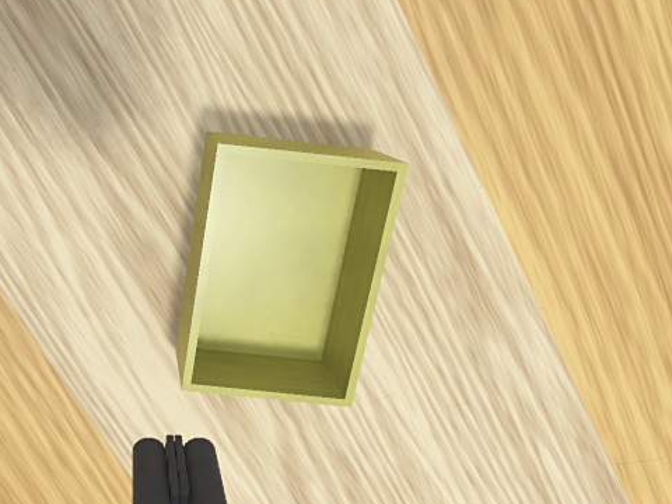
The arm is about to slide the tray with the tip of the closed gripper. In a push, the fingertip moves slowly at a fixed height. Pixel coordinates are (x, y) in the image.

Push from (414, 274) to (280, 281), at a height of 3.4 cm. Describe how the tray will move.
It slides along with almost no turn.
